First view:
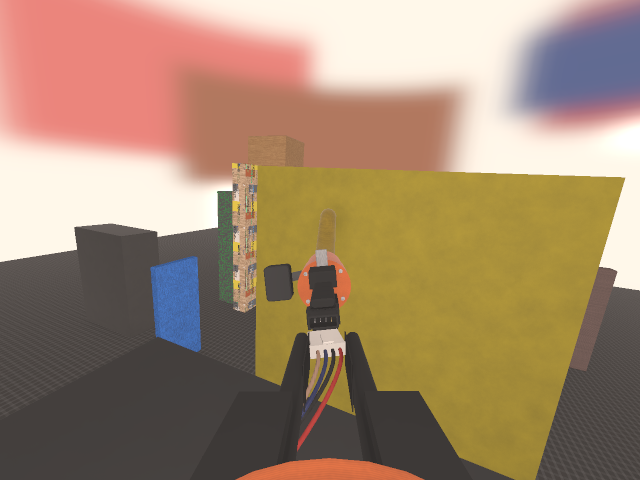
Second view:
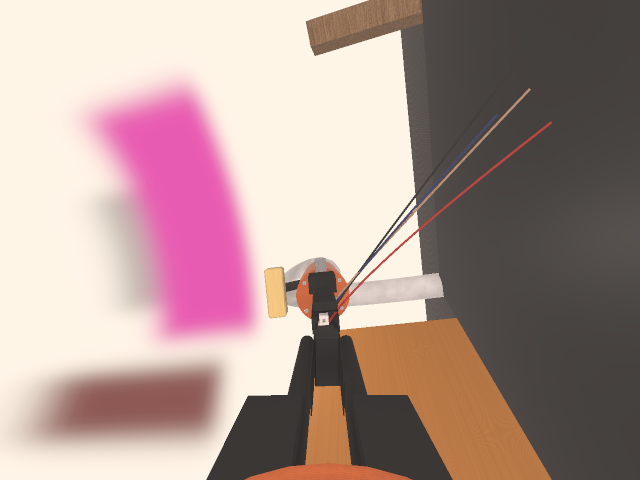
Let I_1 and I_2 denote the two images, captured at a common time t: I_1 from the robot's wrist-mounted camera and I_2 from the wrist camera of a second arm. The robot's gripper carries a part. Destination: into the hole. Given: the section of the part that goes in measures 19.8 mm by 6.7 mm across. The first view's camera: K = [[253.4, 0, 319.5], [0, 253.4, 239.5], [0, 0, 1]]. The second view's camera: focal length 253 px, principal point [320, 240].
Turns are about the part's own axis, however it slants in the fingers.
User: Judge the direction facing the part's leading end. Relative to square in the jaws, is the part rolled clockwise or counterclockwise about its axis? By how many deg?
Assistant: 2.1° clockwise
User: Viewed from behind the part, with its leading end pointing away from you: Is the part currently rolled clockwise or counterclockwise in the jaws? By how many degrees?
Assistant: 2.1° counterclockwise
